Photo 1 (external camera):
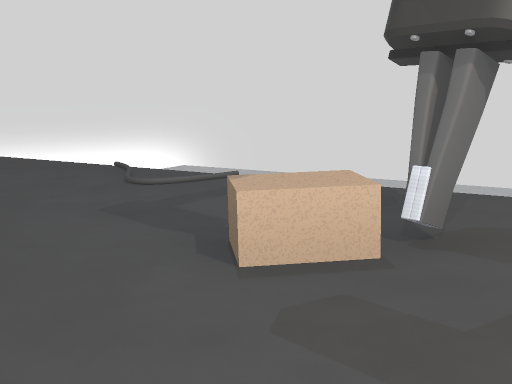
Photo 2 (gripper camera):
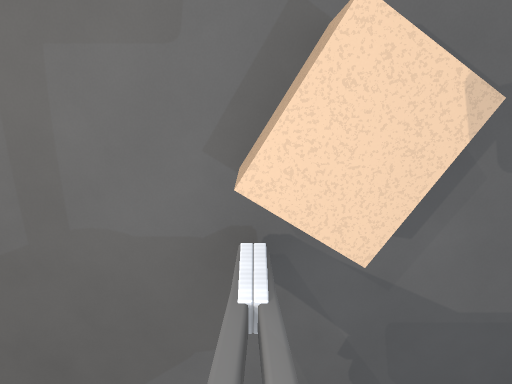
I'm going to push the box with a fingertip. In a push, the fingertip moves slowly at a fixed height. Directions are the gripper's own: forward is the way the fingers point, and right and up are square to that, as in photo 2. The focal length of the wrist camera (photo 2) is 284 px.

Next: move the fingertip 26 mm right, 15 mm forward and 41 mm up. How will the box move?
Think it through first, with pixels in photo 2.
The push goes from [253, 259] to [314, 169].
In photo 2, it goes mostly up.
The center of mass is at [346, 139]. Projected to the push's height, it's at [339, 137].
The push's line passes through the center of mass.
Pushing up, through the center of mass, slides it with almost no turn.
Answer: It slides along with almost no turn.
